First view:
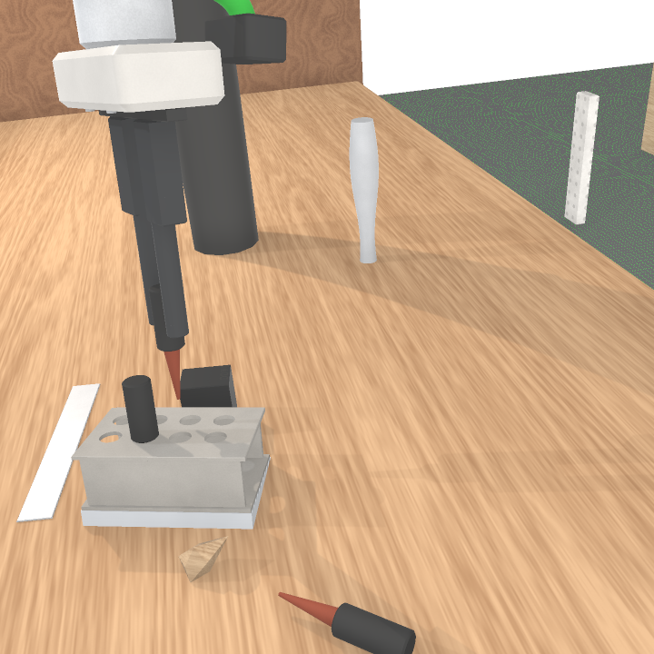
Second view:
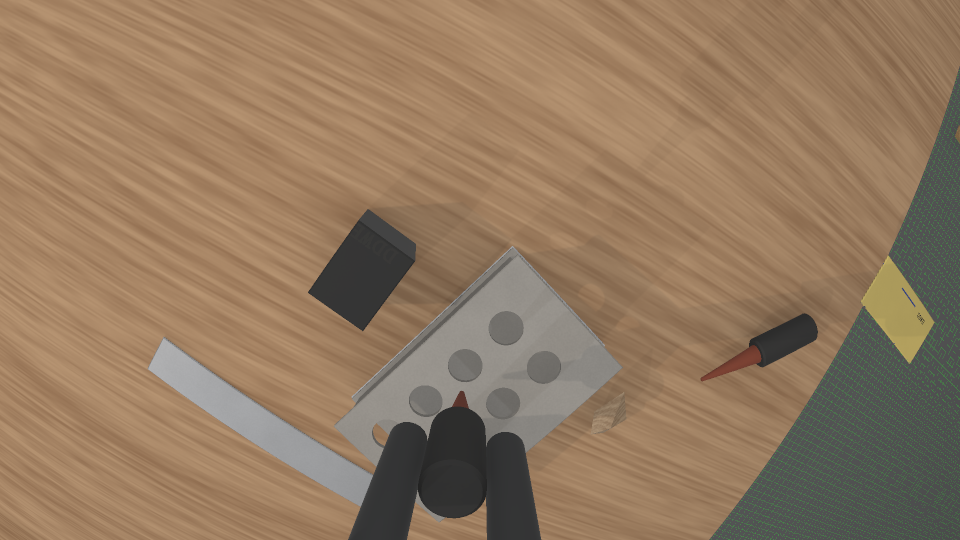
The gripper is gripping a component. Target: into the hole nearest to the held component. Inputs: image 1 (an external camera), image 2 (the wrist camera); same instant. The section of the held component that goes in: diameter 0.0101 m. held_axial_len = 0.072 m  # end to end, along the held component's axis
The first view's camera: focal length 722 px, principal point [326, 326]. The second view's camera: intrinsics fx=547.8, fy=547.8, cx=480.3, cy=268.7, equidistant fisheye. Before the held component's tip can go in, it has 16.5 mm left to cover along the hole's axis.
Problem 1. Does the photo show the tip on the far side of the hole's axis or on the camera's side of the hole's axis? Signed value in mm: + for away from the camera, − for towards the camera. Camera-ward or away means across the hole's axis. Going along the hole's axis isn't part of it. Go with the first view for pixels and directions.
-2
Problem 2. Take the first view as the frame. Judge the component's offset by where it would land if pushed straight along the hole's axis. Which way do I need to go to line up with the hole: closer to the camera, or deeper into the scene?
Deeper into the scene.
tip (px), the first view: [178, 398]
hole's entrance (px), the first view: [190, 420]
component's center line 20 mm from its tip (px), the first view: [174, 369]
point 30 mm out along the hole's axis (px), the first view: [184, 376]
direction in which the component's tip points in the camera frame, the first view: [0.05, 0.93, 0.35]
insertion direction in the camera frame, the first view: [0.05, 0.93, 0.35]
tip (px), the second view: [461, 393]
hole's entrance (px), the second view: [465, 365]
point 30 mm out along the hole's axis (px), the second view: [462, 391]
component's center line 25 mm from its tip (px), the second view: [459, 419]
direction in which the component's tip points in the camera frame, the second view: [0.00, -0.11, 0.99]
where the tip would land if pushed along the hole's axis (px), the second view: [463, 379]
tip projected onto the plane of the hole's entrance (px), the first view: [181, 422]
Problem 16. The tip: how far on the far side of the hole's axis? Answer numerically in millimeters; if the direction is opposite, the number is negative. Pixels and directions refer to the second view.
+6
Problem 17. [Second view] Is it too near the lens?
No
